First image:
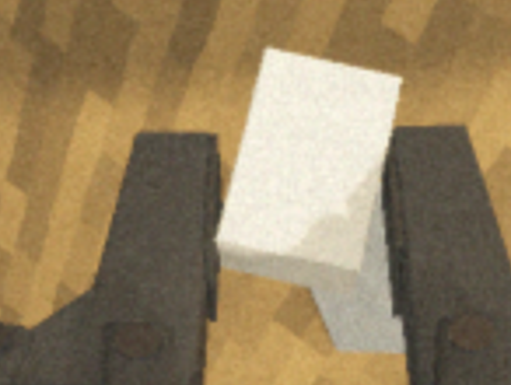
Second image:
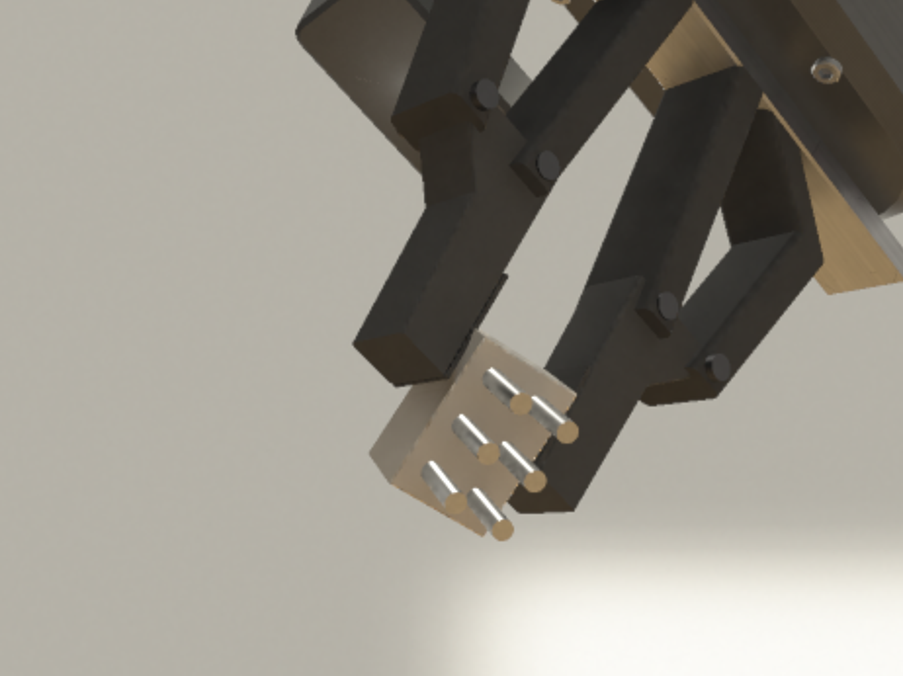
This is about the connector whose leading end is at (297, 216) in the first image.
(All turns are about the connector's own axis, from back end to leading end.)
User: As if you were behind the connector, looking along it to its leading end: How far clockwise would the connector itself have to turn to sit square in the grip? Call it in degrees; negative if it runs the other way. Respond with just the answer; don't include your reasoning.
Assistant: -13.7
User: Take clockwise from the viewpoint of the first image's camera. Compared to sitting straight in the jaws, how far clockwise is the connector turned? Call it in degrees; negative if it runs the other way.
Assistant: +13.7
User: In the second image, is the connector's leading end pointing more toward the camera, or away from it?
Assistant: toward
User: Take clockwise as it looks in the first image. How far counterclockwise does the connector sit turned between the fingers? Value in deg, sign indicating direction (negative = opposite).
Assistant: -13.7
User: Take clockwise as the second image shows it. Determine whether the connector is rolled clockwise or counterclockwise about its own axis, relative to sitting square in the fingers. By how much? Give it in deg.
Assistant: counterclockwise, 13.7°
